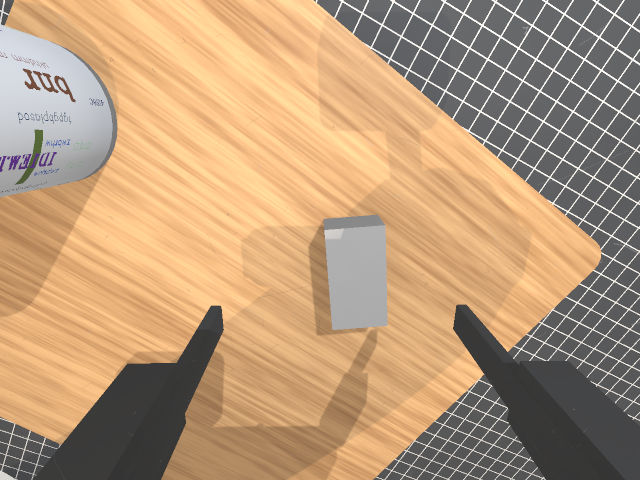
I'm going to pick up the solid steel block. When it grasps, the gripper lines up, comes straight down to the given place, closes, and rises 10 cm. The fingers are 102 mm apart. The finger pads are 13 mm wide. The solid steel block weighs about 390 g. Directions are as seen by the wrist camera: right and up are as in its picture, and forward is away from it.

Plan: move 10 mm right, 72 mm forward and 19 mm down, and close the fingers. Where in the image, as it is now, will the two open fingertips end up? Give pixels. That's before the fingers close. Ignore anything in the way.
(270, 320) and (425, 319)

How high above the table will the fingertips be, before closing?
6 mm

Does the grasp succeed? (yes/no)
no

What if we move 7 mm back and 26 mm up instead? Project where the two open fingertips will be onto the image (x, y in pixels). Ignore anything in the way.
(218, 257) and (459, 257)

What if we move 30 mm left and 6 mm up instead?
(156, 303) and (387, 302)

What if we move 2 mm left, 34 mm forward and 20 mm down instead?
(238, 339) and (425, 338)

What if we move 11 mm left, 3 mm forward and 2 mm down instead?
(200, 320) and (425, 319)
